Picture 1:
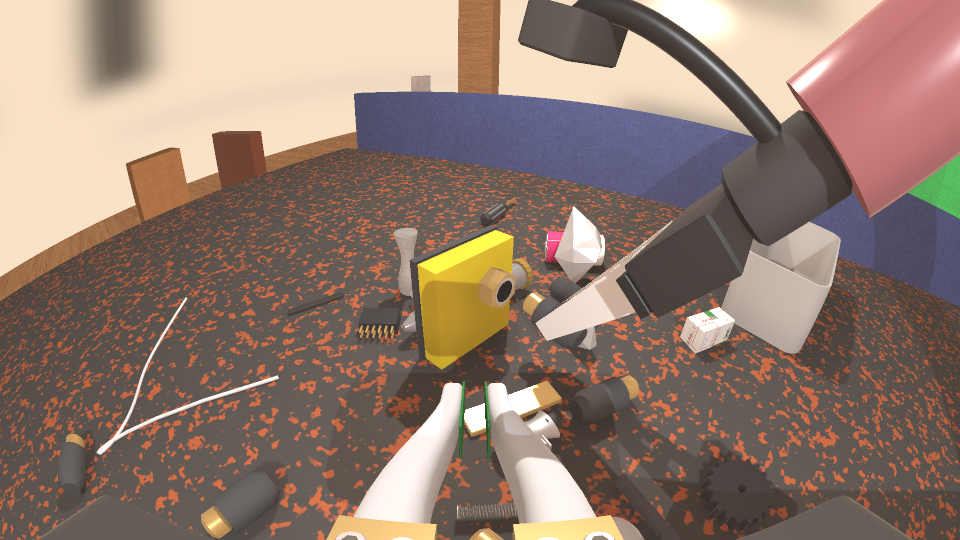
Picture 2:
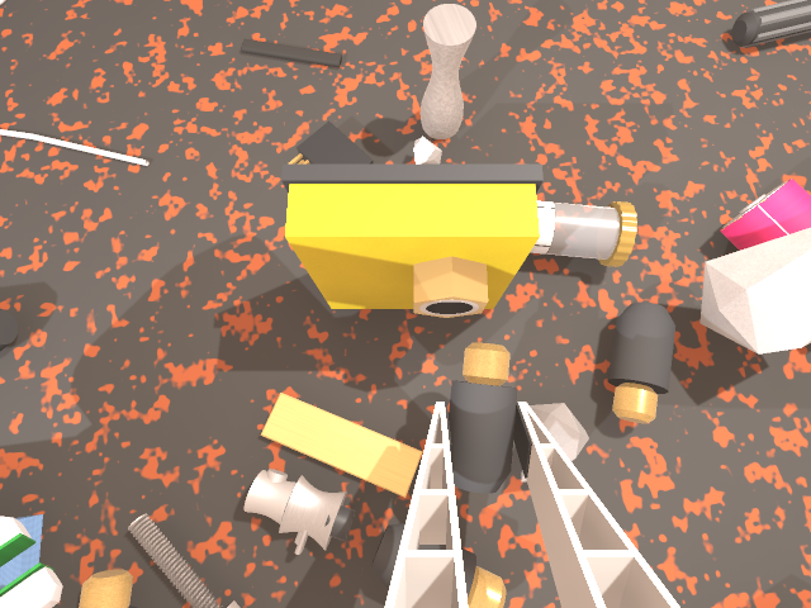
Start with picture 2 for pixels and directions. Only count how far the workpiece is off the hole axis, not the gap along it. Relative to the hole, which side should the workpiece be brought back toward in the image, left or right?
Left
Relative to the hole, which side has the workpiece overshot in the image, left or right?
Right
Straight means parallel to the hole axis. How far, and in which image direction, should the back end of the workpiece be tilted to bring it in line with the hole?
7° to the right
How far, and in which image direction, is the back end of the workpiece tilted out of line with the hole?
7° to the left
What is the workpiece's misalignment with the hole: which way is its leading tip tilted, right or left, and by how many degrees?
Right, 7 degrees
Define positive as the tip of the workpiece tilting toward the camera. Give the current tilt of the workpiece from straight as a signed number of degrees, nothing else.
7
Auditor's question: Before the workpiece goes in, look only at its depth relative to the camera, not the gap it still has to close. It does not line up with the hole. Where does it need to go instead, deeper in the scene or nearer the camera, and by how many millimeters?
Nearer the camera, 10 mm
